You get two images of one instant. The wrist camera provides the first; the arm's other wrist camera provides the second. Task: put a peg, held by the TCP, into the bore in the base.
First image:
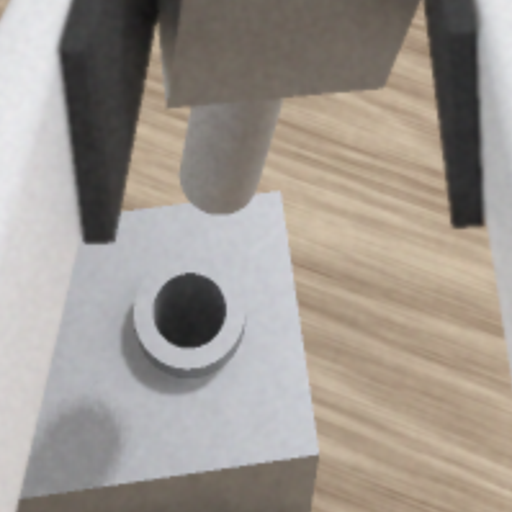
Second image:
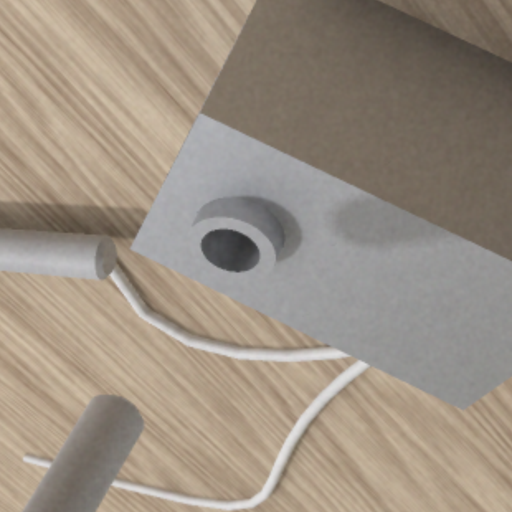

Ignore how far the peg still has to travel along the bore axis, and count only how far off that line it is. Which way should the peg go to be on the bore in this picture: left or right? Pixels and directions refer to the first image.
left
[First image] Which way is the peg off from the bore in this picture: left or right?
right
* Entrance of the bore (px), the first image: (189, 310)
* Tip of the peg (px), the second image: (119, 410)
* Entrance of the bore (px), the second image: (230, 250)
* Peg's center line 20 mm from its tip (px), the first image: (233, 115)
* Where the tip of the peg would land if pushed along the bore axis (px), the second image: (195, 253)
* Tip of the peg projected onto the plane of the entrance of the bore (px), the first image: (220, 273)
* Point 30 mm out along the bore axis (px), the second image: (160, 399)
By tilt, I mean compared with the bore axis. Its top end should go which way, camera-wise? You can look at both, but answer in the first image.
Away from the camera.
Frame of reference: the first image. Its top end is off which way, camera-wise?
Toward the camera.
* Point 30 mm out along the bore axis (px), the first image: (183, 226)
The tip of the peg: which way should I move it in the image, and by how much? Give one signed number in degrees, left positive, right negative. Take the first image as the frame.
-5°
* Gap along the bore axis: 32.4 mm
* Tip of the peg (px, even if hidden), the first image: (218, 178)
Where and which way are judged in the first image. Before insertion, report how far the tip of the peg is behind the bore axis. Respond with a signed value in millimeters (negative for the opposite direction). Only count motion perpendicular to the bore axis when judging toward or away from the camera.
4.5
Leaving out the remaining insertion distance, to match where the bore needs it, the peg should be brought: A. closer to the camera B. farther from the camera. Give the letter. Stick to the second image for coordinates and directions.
A
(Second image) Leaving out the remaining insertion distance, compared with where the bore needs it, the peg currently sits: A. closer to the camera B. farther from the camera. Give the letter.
B
